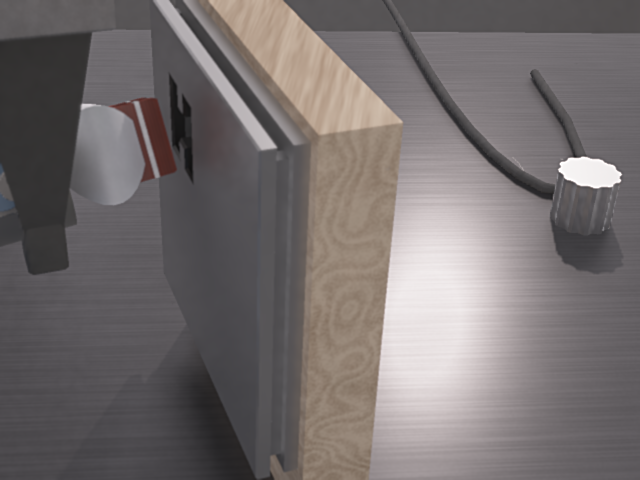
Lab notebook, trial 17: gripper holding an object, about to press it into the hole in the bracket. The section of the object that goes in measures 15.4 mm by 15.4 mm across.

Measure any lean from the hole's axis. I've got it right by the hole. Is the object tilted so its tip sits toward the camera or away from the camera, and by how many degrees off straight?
Tip toward the camera, 2.8°
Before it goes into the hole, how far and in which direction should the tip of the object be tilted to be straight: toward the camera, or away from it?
2.8° away from the camera
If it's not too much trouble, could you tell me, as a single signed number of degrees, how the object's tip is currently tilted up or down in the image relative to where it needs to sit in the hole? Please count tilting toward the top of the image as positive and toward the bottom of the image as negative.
+7.5°
